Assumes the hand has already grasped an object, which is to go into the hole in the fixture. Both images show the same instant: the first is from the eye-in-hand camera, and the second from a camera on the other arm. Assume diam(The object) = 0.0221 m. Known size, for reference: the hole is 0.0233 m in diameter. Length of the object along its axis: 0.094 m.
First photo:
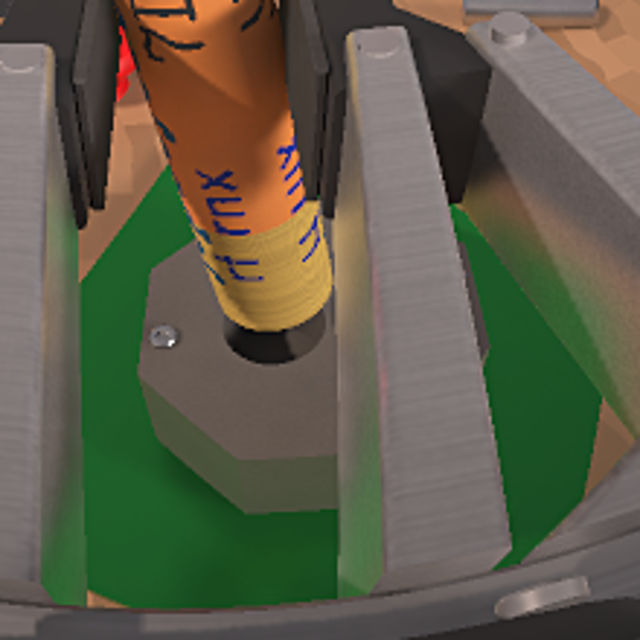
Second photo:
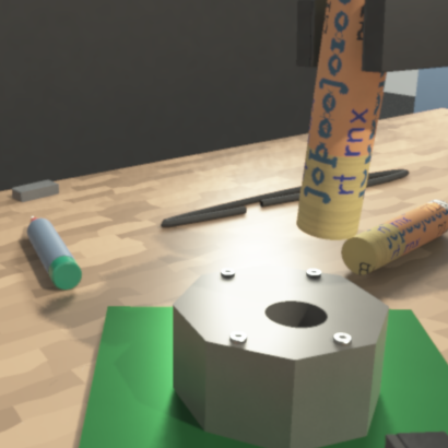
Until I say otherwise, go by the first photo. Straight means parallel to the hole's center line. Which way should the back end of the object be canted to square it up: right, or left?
It should be canted right.

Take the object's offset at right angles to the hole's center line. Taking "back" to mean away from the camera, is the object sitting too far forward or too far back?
too far forward

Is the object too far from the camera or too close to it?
Too close to the camera, by 11 mm.

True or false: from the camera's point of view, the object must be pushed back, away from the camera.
True
